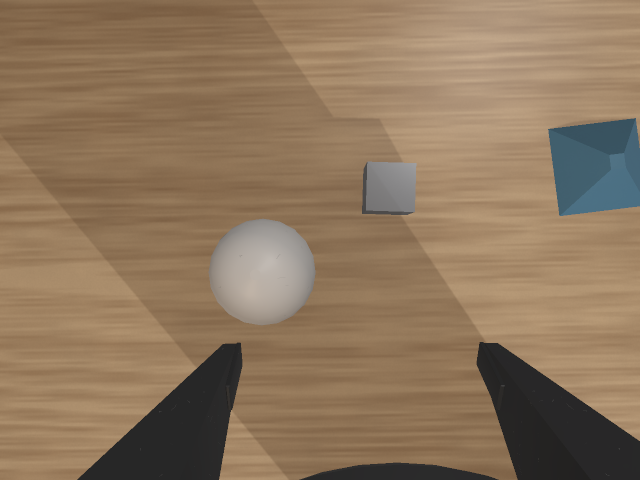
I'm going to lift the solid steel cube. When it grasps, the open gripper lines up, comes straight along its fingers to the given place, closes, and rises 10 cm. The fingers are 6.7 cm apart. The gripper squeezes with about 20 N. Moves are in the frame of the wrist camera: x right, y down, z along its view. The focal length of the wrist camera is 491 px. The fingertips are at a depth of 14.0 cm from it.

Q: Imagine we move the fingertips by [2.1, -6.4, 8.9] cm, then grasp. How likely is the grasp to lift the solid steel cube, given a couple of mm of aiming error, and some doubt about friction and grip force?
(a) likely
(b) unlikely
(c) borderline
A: c

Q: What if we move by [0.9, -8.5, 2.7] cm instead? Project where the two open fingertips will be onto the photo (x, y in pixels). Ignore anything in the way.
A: [280, 85] and [477, 84]

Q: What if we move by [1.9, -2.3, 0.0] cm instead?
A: [308, 273] and [543, 272]

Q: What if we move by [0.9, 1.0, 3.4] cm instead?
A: [283, 357] and [472, 357]

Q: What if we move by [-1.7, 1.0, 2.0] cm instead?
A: [199, 368] and [404, 368]

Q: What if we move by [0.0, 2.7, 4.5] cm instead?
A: [260, 398] and [439, 398]

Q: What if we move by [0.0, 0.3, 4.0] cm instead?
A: [259, 335] and [442, 335]

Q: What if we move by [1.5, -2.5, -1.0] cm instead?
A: [293, 268] and [548, 267]

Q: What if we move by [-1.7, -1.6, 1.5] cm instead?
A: [194, 293] and [407, 292]
